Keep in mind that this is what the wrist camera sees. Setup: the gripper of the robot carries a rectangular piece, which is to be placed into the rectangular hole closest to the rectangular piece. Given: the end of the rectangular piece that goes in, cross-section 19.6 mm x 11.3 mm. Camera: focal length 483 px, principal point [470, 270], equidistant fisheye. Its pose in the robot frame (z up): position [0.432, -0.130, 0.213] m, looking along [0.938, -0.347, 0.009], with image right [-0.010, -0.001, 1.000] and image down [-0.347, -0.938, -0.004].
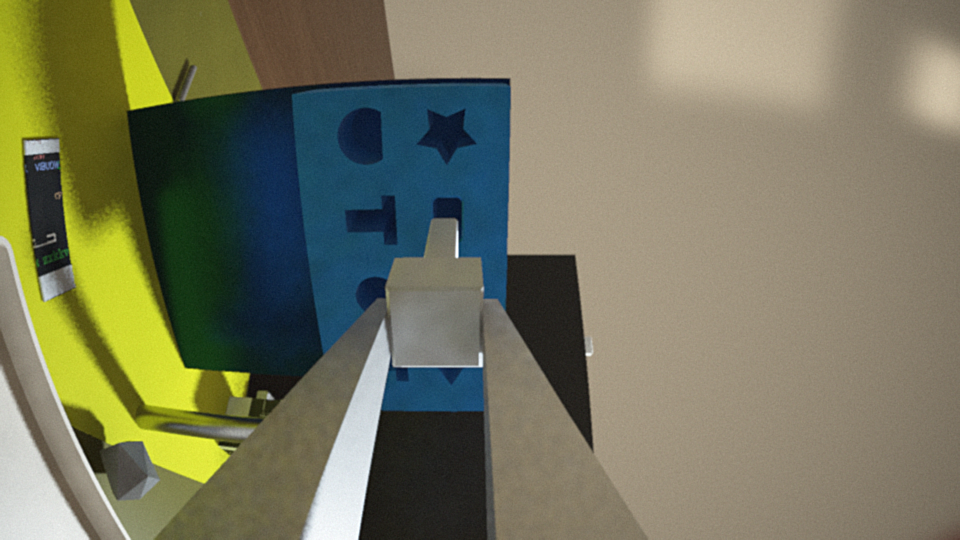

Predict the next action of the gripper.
It's lined up and straight, so slide it straight in.
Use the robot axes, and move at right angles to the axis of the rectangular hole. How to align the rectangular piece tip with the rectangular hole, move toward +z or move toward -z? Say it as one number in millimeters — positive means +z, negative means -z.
+0.3
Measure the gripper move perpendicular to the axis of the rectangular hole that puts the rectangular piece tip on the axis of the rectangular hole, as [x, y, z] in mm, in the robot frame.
[0.1, -0.9, 0.3]
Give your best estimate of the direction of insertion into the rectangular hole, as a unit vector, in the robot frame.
[1.00, 0.07, 0.00]
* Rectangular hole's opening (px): [447, 219]
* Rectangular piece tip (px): [444, 240]
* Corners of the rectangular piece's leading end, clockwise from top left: [430, 218], [457, 218], [458, 261], [432, 261]
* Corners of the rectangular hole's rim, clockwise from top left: [432, 198], [462, 197], [462, 241], [433, 241]
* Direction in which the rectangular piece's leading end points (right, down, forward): [-0.01, -0.41, 0.91]
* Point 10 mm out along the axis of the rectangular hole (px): [446, 226]
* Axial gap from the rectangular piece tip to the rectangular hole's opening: 30.5 mm
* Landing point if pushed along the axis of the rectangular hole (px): [447, 218]
